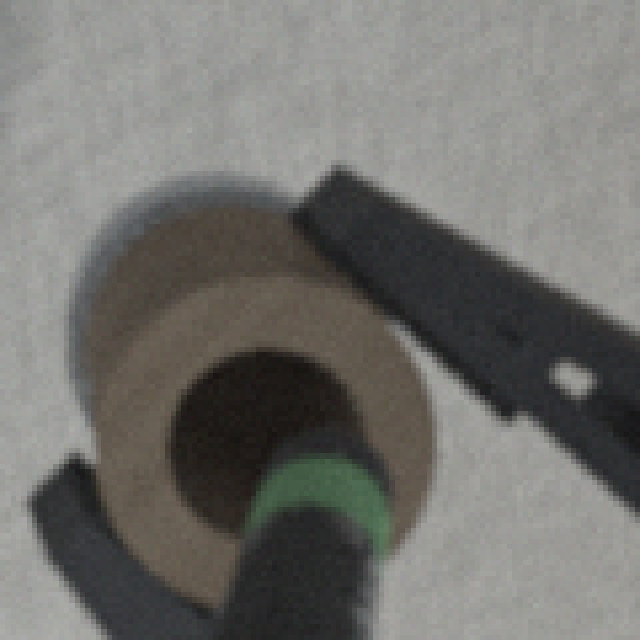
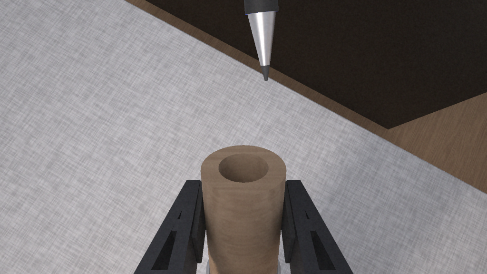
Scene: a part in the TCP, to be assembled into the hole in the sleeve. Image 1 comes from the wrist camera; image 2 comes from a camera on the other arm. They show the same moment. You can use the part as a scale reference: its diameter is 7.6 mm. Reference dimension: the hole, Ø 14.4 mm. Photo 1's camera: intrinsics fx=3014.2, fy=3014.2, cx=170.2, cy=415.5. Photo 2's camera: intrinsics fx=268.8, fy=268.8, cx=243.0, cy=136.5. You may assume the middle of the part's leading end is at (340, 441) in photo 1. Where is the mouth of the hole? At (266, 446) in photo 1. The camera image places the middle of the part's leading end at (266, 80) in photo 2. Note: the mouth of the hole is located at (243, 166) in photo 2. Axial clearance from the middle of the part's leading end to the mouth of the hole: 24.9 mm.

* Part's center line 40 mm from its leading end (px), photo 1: (304, 592)
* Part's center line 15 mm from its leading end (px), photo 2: (261, 14)
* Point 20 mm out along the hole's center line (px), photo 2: (243, 101)
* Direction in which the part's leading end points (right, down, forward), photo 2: [0.10, 0.92, 0.38]
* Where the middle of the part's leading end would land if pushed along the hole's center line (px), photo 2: (262, 163)
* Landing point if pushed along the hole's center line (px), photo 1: (304, 374)

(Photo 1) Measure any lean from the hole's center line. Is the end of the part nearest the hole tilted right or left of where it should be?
right

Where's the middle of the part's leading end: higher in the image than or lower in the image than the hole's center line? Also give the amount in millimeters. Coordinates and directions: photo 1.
Higher, 5 mm

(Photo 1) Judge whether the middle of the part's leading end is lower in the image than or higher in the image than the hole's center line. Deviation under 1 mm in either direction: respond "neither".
Higher
